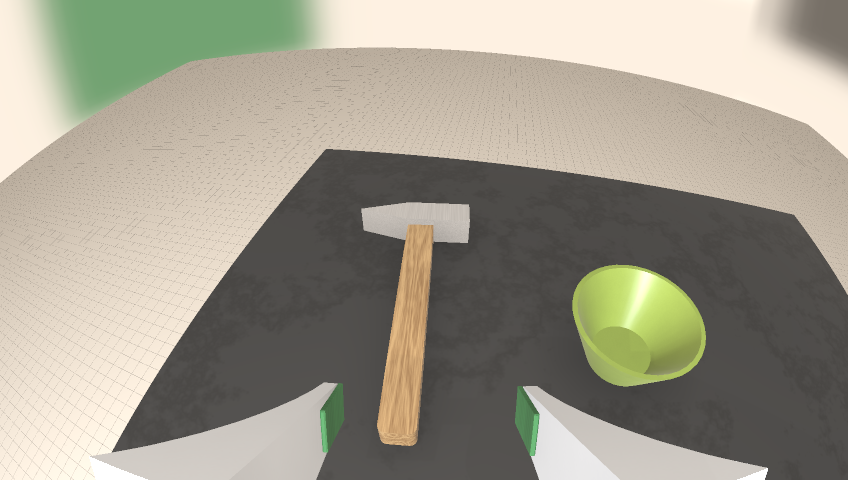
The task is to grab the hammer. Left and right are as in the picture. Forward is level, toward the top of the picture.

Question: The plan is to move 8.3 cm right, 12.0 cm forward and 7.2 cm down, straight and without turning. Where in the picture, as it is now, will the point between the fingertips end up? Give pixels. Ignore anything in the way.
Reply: (542, 296)

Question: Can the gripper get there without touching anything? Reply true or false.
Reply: false
